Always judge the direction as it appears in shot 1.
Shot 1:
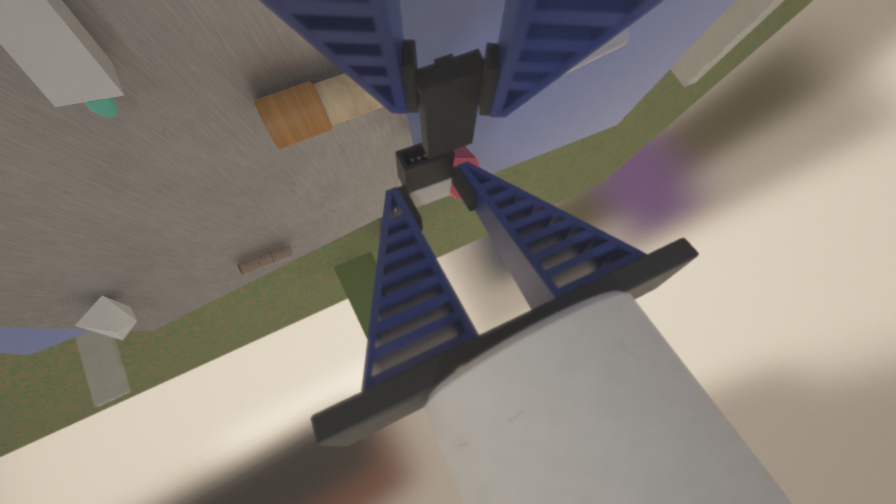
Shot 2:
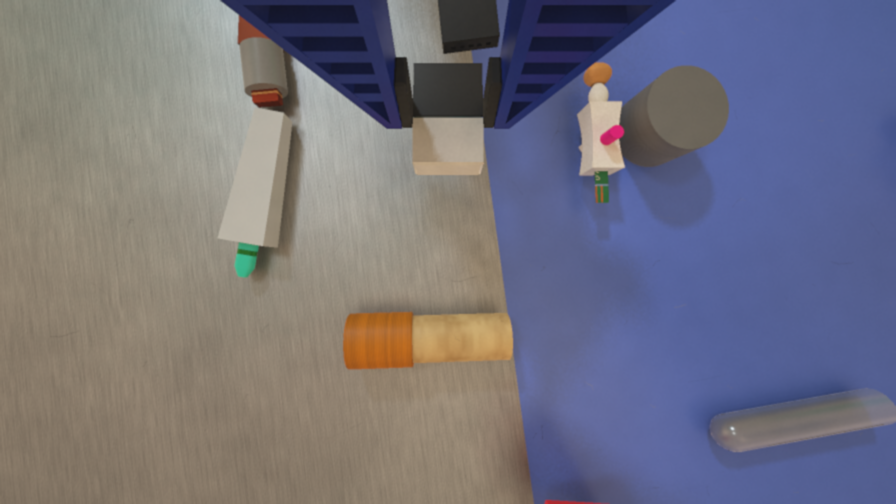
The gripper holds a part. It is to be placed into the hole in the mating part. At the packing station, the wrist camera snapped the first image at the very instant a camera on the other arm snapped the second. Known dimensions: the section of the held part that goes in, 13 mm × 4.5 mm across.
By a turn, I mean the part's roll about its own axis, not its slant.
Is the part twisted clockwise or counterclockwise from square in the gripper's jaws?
counterclockwise

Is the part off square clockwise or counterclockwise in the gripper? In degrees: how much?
counterclockwise, 24 degrees
